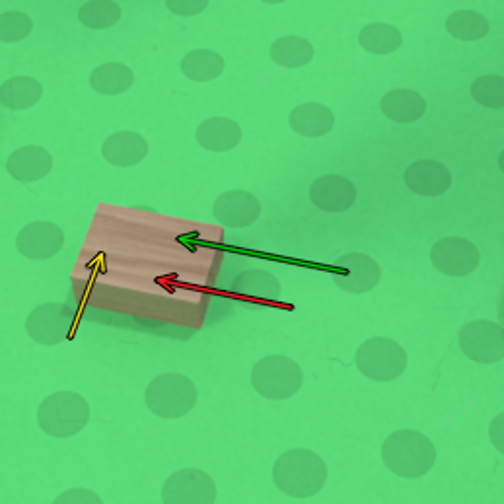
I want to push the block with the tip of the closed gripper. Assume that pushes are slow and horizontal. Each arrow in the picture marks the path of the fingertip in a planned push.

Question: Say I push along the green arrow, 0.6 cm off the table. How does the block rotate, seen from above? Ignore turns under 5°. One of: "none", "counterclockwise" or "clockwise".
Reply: counterclockwise
